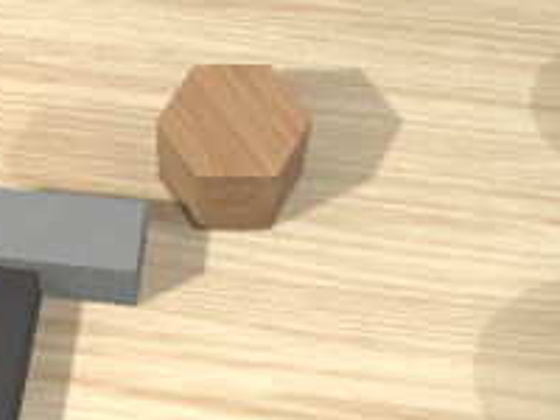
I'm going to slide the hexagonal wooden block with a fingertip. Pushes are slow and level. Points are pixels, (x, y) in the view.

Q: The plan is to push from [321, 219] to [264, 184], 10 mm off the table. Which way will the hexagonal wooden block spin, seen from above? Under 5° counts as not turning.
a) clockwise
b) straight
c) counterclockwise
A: b
